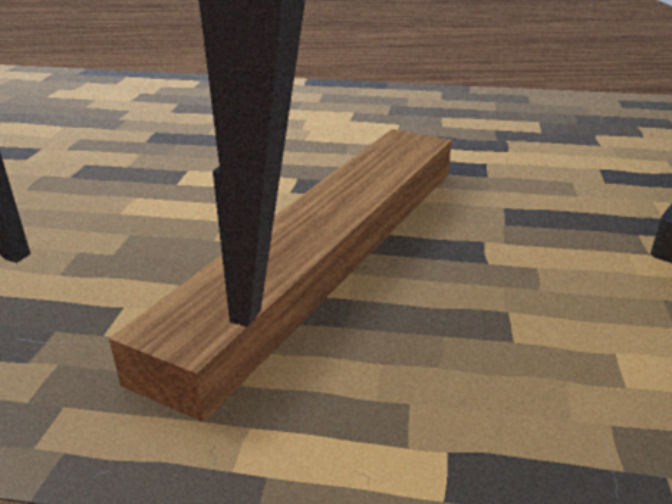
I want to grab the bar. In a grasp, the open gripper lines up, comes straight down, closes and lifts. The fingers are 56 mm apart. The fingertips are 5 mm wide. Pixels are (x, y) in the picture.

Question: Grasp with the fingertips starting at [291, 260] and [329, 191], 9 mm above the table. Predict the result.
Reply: A finger hits the bar on the way in.
